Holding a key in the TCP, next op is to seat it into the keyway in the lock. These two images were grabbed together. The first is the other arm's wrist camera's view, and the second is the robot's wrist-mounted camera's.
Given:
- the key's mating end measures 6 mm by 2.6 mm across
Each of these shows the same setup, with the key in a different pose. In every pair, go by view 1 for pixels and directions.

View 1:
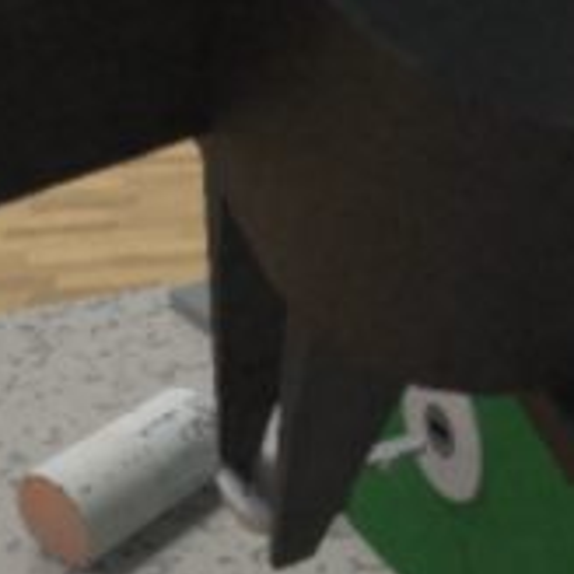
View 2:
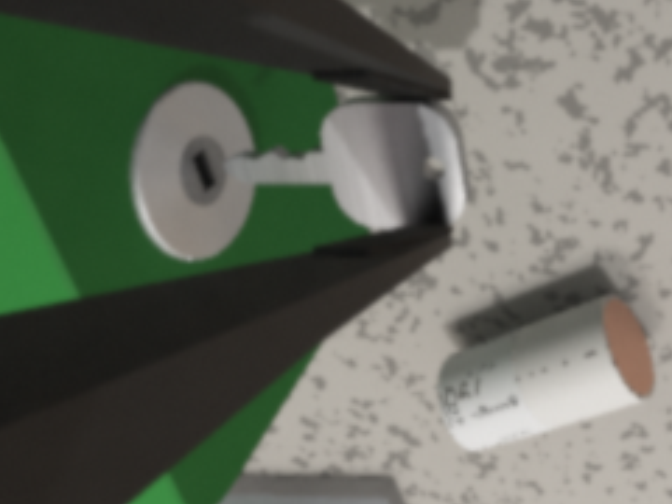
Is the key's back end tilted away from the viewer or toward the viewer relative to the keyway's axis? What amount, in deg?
0°
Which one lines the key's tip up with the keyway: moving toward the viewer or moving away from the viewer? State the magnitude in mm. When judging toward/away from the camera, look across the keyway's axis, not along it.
Toward, 1.0 mm
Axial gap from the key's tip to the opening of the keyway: 3.6 mm

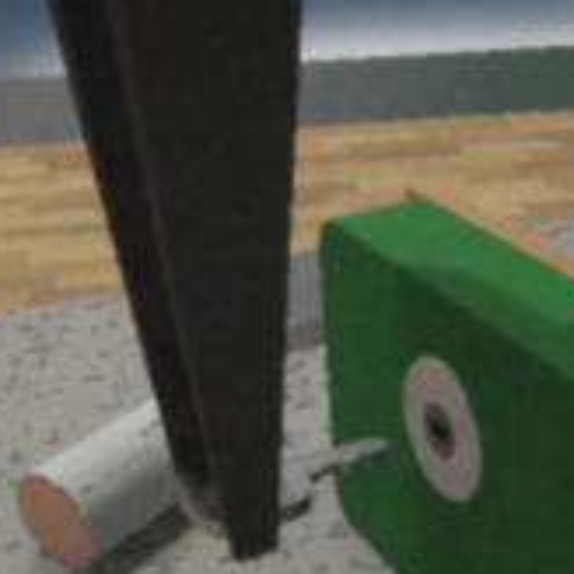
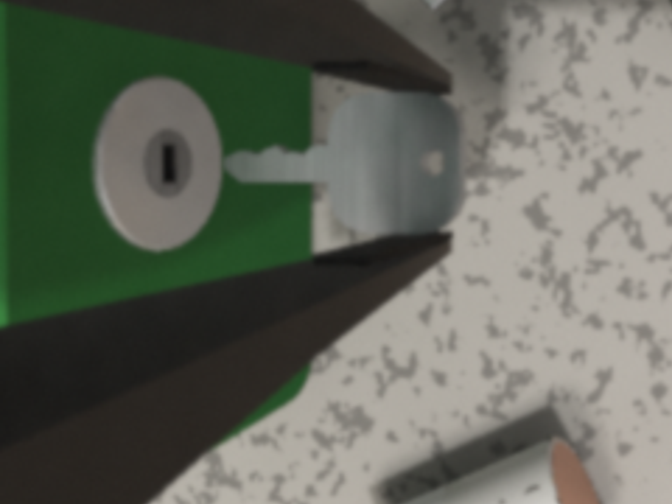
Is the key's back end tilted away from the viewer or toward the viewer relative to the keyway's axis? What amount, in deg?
0°
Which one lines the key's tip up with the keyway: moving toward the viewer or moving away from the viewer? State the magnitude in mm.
0.0 mm
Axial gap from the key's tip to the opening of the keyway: 11.8 mm

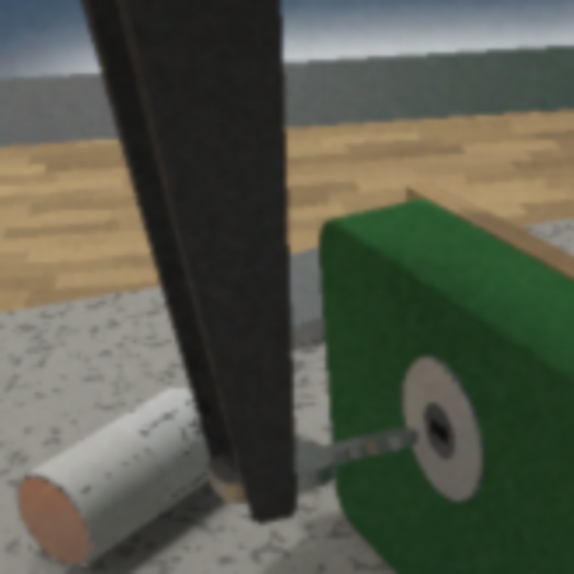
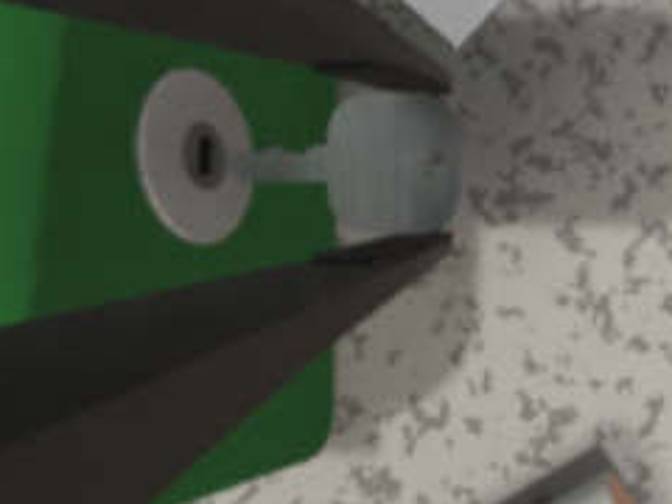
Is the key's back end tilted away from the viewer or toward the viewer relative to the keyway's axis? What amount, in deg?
Away, 5°
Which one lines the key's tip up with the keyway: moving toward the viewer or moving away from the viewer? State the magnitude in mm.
Toward, 1.7 mm
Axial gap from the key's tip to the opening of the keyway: 4.4 mm

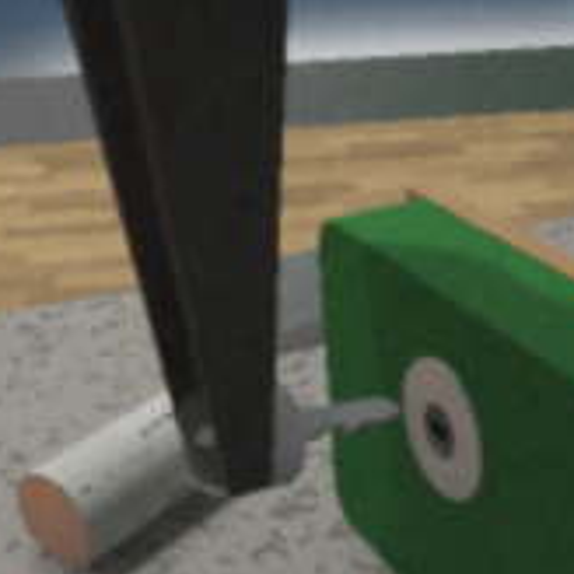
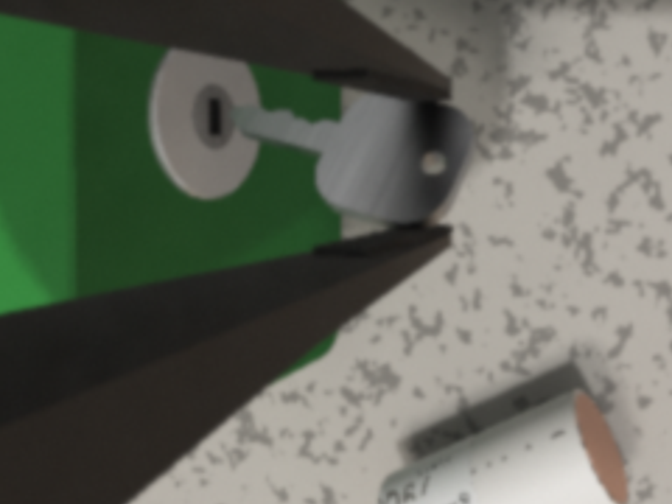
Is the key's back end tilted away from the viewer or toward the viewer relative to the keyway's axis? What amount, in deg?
Away, 12°
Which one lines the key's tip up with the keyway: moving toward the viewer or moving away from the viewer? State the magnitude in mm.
Away, 3.7 mm
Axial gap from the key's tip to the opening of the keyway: 9.2 mm

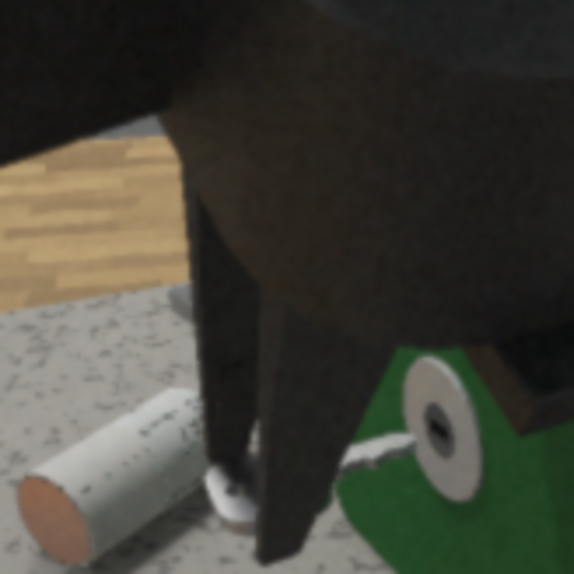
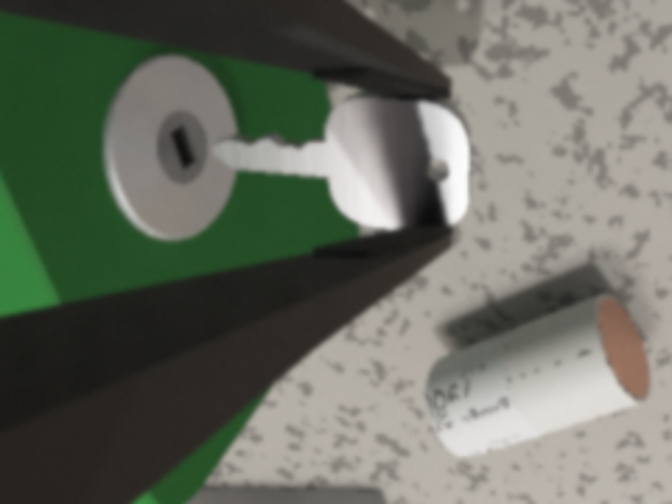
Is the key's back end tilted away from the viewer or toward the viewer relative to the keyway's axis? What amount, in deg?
Away, 9°
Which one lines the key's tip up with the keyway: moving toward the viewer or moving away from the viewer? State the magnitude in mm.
Toward, 1.1 mm
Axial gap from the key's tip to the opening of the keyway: 5.4 mm
